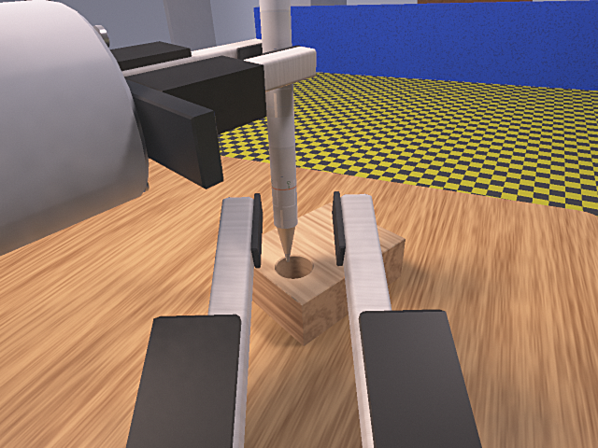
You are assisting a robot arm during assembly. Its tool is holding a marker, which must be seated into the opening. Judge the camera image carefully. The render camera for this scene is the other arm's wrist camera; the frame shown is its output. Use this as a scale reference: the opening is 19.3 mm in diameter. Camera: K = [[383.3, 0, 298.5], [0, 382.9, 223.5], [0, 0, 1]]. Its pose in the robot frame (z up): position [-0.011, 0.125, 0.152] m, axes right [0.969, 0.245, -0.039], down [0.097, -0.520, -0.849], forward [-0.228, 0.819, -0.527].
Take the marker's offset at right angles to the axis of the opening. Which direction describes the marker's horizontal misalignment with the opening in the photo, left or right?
Left
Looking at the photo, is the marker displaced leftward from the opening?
Yes
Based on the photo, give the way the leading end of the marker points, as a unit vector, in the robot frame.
[0.01, -0.09, -1.00]
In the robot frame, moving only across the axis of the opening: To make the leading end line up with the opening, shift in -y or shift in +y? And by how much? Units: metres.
+y, 0.0031 m
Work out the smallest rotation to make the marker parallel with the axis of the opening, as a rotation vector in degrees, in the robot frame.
[5, 1, 0]
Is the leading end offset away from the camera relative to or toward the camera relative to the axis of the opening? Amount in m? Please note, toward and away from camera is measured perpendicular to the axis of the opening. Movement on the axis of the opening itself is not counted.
toward, 0.0022 m
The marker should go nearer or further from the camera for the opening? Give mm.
Further, 2.2 mm.
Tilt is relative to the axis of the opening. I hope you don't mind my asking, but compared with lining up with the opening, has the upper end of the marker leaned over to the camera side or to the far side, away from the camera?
Far side
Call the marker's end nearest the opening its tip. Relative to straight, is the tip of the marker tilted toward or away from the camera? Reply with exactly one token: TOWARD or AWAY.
TOWARD
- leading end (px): (287, 261)
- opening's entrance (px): (294, 266)
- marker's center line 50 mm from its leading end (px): (283, 167)
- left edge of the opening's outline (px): (275, 267)
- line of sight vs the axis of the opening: 52.0°
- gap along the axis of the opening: 0.0050 m
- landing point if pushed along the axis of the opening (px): (288, 269)
